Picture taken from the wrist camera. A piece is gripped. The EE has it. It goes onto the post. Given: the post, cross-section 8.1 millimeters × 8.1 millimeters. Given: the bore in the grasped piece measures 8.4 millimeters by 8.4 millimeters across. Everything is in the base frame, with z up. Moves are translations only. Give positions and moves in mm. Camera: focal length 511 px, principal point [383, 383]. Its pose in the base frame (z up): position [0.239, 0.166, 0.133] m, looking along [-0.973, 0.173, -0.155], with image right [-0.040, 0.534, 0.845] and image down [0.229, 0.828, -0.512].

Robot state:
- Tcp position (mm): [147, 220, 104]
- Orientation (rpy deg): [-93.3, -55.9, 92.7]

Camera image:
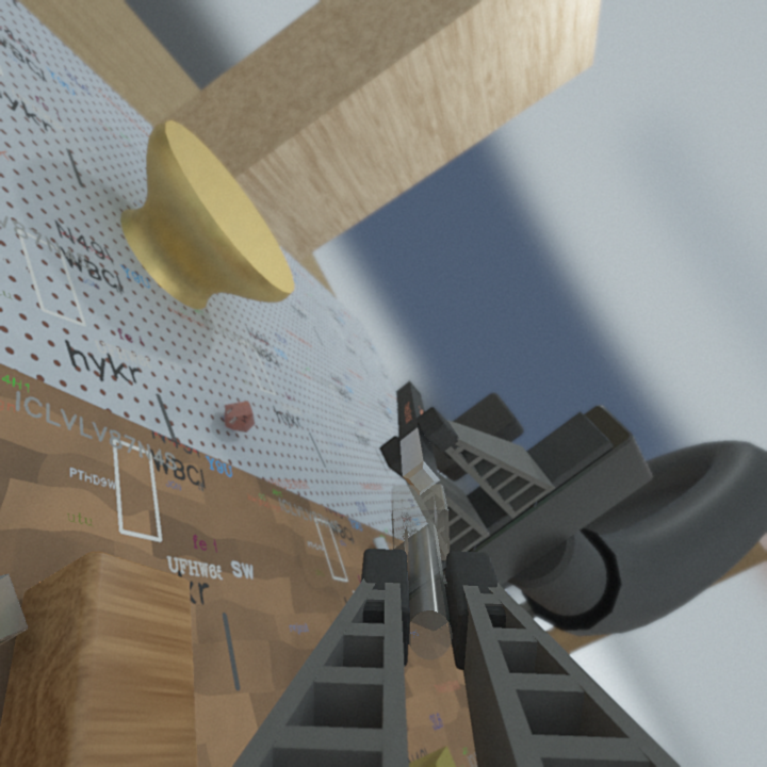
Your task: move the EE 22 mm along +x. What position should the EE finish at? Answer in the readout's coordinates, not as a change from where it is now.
[169, 220, 104]

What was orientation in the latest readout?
[-93.3, -55.9, 92.7]

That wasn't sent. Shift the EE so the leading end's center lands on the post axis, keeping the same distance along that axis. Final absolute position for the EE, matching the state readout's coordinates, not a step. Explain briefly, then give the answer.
Now at [147, 220, 104]
Move by [0, 2, 1]
x: 147 + 0 = 147
y: 220 + 2 = 222
z: 104 + 1 = 105
Final answer: [147, 222, 105]
